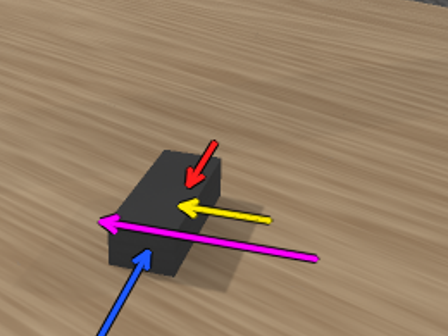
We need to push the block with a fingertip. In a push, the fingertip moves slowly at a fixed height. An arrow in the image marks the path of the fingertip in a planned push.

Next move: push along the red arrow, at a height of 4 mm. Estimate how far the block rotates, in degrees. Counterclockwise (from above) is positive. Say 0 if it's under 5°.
0
